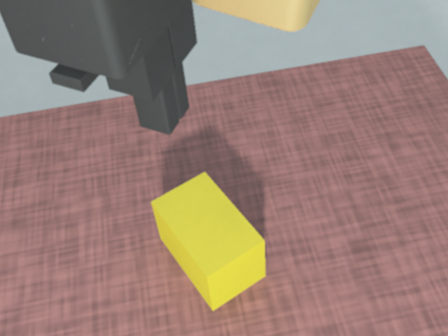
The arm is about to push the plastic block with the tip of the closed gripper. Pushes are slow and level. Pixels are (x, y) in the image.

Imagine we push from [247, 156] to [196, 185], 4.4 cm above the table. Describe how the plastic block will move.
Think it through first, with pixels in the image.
In the image, it goes mostly left.
The center of mass is at [208, 239]. Projected to the push's height, it's at [206, 225].
The push's line passes above the center of mass.
Pushing left, above the center of mass, turns it counterclockwise.
Answer: It slides, and turns counterclockwise by about 20° (seen from above).
